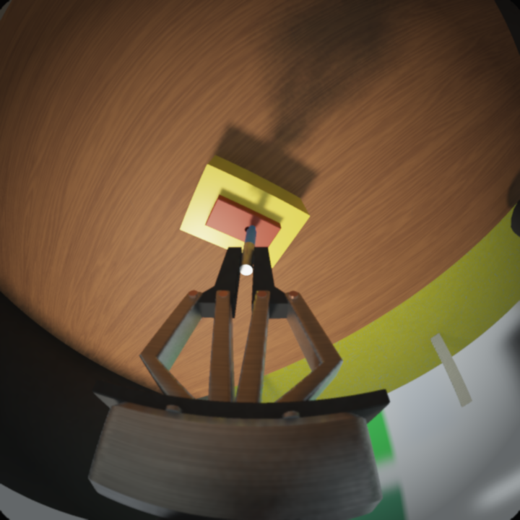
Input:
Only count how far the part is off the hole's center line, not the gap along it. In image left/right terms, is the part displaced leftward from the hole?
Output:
No
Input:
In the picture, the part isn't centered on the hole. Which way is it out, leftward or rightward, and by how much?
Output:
Rightward, 3.2 mm
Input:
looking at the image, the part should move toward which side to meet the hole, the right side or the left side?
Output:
the left side
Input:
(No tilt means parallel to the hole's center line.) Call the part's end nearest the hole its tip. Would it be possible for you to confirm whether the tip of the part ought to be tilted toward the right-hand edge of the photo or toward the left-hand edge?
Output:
It ought to be tilted toward the left-hand edge.
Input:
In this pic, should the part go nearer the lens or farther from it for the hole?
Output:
Farther
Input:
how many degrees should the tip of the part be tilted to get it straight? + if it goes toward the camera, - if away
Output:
+3°
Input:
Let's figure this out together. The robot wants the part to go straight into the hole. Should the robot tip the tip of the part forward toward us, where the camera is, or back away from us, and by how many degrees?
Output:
Forward toward us, 3 degrees.
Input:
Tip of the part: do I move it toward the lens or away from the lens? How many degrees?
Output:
Toward the lens, 3°
